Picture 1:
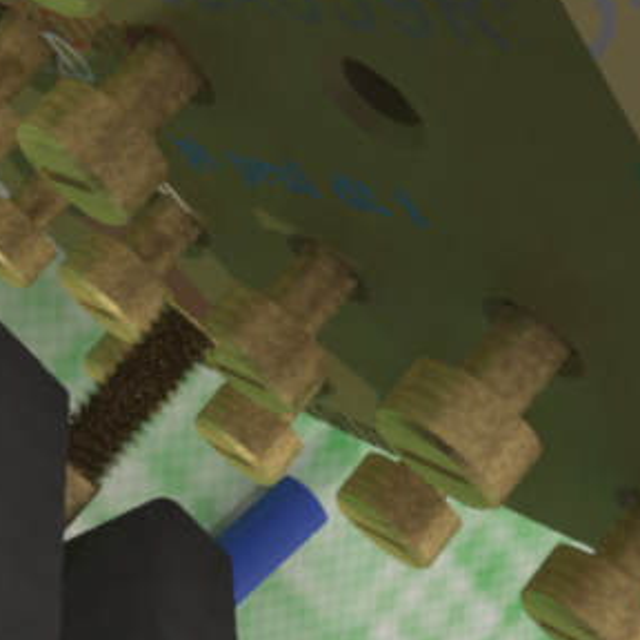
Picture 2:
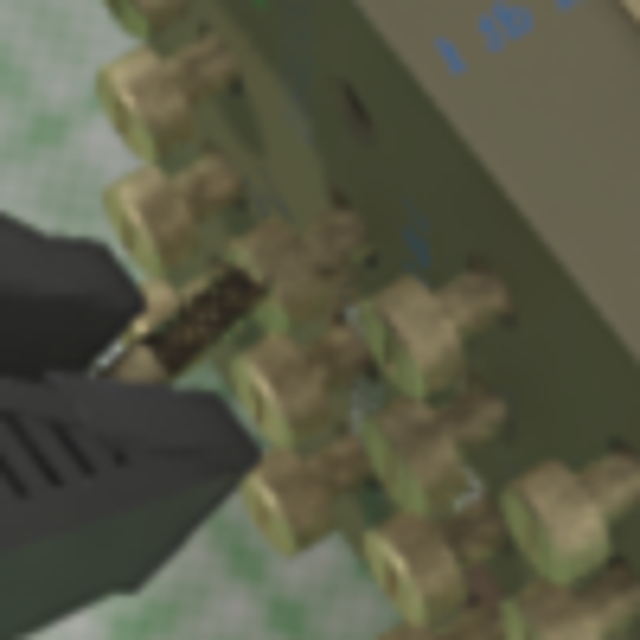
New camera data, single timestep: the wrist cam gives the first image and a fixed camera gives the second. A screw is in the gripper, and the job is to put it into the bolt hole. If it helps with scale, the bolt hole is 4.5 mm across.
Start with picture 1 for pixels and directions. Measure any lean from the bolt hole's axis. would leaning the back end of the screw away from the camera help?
no

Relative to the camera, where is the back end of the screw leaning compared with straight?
Away from the camera

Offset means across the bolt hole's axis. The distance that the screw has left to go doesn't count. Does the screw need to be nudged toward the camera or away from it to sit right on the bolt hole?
Toward it

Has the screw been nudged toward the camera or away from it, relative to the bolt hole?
Away from it

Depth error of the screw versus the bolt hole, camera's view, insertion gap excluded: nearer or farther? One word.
farther
